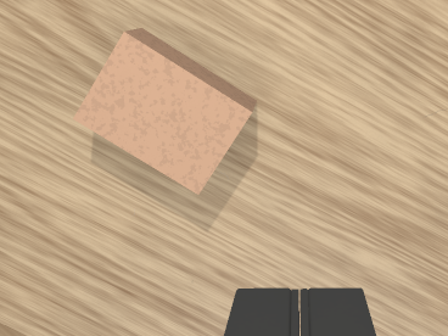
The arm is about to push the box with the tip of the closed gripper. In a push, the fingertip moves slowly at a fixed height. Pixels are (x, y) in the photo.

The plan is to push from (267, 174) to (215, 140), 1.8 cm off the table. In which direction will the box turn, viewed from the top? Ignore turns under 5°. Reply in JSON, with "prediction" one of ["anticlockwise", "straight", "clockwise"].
{"prediction": "straight"}
